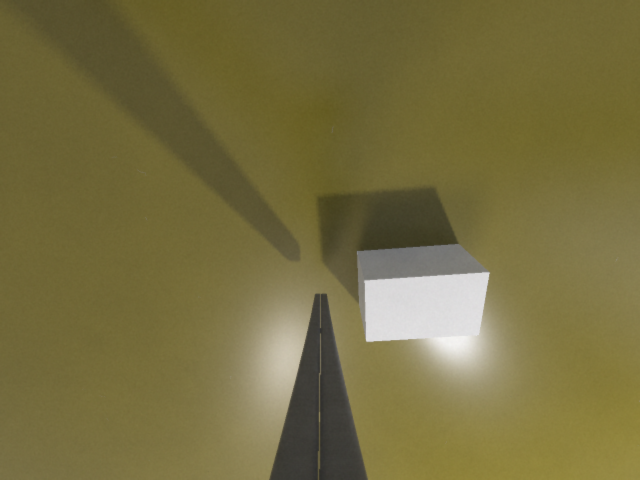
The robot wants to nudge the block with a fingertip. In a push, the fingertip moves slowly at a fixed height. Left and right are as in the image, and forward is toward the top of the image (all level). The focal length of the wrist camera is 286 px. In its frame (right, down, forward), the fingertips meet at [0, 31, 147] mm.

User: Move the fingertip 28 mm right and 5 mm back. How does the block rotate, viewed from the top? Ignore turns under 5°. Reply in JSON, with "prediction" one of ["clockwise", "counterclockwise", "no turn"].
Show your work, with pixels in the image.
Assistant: The push goes from [320, 300] to [374, 309].
In the image, it goes mostly right.
The center of mass is at [414, 290]. Projected to the push's height, it's at [416, 294].
The push's line passes below the center of mass.
Pushing right, below the center of mass, turns it counterclockwise.
Answer: {"prediction": "counterclockwise"}

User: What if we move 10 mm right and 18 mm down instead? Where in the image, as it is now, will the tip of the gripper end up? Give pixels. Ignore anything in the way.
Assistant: [337, 282]
